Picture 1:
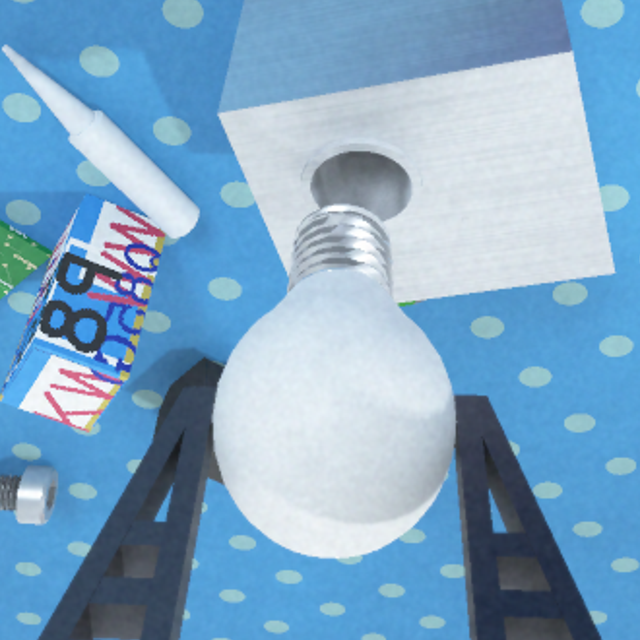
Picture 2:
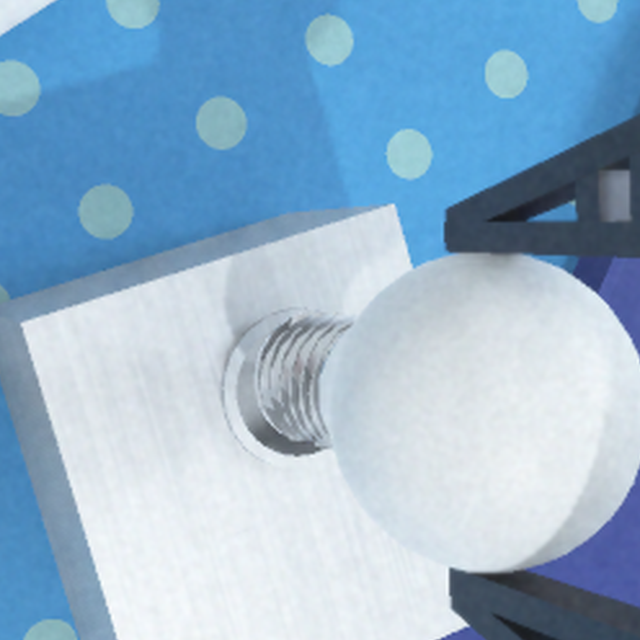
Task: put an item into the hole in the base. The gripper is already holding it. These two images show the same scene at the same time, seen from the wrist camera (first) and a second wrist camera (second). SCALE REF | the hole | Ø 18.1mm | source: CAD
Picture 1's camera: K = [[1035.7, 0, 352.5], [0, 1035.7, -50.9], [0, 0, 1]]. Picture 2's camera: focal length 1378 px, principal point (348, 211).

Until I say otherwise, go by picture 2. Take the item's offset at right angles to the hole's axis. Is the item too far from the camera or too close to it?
Too close to the camera, by 3.1 mm.
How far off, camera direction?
3.1 mm too close to the camera.
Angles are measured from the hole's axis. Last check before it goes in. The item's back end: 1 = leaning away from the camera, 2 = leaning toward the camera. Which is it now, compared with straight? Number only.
1
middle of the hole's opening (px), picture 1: (361, 188)
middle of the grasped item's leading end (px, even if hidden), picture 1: (342, 242)
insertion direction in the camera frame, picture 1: [0.05, -0.54, 0.84]
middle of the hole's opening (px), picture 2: (300, 388)
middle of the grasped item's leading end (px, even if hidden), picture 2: (309, 375)
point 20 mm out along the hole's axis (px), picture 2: (356, 403)
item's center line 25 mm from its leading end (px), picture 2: (421, 396)
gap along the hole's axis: 10.3 mm
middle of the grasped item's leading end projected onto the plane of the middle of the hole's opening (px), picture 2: (283, 369)
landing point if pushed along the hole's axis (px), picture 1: (345, 197)
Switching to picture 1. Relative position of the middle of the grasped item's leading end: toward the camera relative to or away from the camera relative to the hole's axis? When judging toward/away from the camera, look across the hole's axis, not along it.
away
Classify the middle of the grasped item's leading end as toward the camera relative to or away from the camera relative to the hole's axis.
away
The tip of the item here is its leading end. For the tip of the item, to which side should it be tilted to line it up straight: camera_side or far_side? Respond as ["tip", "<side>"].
["tip", "camera_side"]
